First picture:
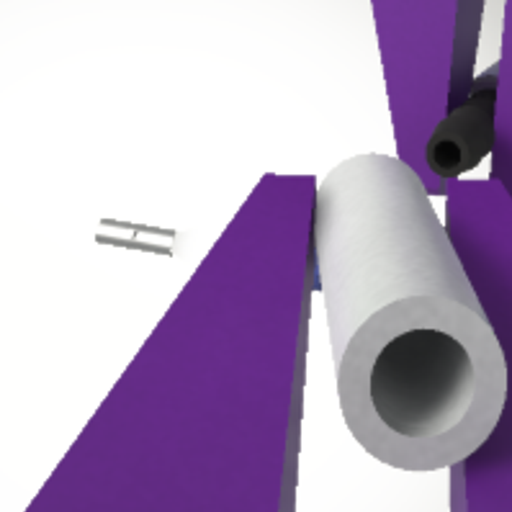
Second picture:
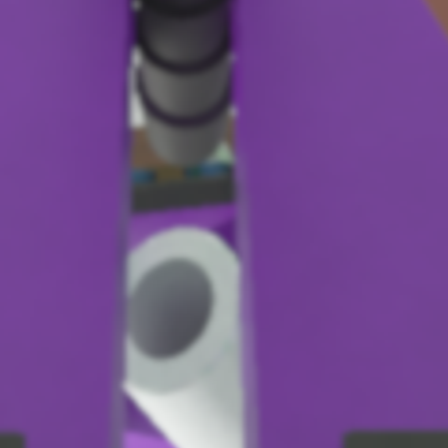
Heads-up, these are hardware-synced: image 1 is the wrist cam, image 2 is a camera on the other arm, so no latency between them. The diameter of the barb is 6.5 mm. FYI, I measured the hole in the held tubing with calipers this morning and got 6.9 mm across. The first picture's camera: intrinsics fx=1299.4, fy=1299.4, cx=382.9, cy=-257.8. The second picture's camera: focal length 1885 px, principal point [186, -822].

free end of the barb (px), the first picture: [447, 154]
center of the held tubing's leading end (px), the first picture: [370, 211]
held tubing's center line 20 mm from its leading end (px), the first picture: [392, 283]
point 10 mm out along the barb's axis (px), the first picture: [423, 176]
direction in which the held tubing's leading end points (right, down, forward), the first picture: [-0.10, 0.07, 0.99]
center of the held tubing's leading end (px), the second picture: [169, 307]
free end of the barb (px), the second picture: [186, 127]
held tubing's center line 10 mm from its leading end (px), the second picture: [223, 372]
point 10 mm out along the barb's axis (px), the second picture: [188, 208]
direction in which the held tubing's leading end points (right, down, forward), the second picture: [-0.39, -0.78, -0.49]
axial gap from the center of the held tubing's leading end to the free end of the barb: 23.9 mm
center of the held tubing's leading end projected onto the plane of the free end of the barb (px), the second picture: [163, 123]
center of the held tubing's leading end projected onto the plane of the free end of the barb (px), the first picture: [433, 154]
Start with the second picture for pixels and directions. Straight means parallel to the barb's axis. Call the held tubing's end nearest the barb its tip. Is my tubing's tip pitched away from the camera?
Yes.
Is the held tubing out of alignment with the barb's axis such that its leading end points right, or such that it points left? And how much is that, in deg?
22° left
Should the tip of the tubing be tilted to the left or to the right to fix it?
The tip should be tilted to the right.
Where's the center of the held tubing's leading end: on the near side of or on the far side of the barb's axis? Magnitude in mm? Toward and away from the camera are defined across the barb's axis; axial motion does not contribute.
0.3 mm to the far side
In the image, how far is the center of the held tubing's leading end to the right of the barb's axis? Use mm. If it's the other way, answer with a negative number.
-1.5
